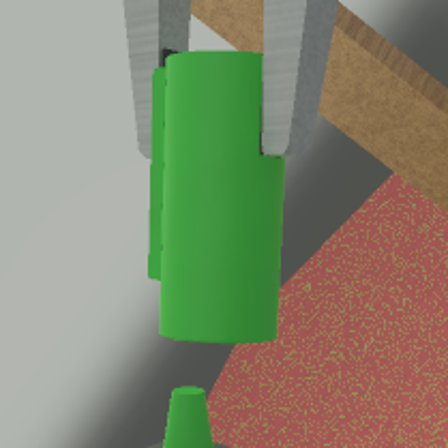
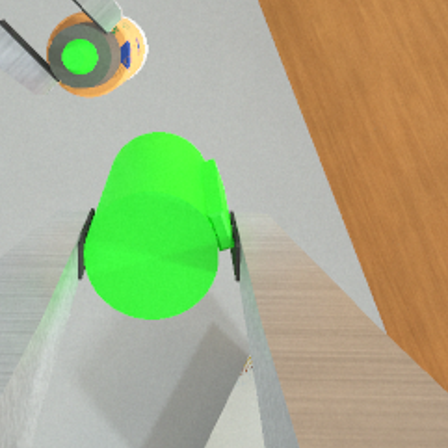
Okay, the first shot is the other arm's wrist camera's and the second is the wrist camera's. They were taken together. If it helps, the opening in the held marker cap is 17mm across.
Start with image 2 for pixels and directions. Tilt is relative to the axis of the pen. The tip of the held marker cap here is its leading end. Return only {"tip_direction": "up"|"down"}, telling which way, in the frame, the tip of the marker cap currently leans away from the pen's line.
{"tip_direction": "up"}
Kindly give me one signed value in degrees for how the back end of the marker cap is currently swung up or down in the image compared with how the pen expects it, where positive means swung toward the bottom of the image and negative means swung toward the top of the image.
+4°
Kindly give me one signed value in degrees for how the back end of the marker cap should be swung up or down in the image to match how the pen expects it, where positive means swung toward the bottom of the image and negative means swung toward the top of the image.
-4°
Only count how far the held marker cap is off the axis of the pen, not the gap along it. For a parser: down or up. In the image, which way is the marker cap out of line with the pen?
down
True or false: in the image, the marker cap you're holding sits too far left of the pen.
False
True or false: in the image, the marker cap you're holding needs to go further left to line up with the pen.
True
